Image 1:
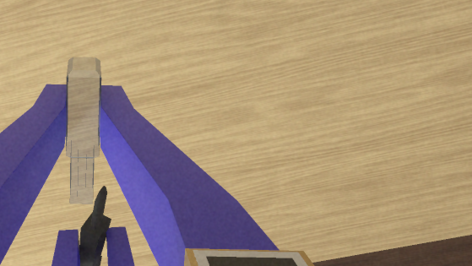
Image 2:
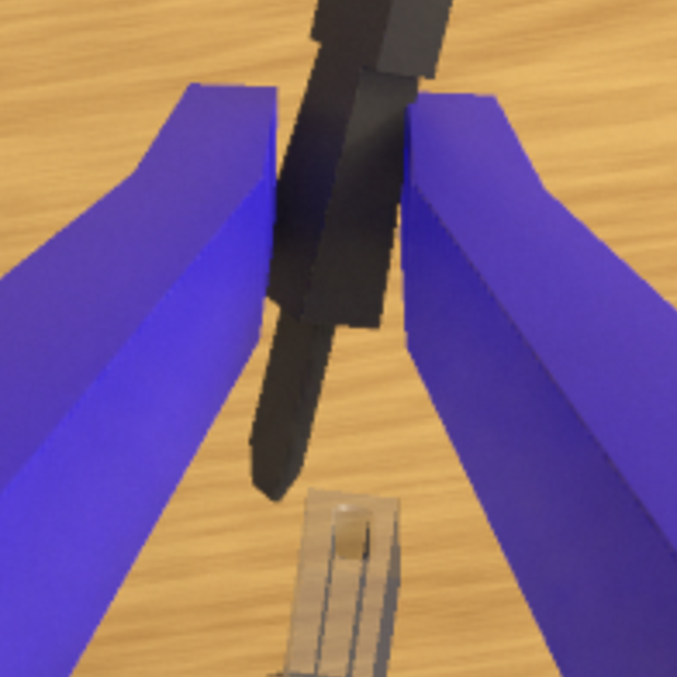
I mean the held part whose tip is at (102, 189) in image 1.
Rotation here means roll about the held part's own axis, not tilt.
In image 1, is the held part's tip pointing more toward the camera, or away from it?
toward
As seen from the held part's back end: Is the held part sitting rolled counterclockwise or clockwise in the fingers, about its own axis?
counterclockwise
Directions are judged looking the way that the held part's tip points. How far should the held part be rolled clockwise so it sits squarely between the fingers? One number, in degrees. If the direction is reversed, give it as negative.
28
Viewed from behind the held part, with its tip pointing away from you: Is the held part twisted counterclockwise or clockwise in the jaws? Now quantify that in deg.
counterclockwise, 28°
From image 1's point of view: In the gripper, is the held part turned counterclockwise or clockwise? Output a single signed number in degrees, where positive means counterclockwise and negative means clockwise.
-28
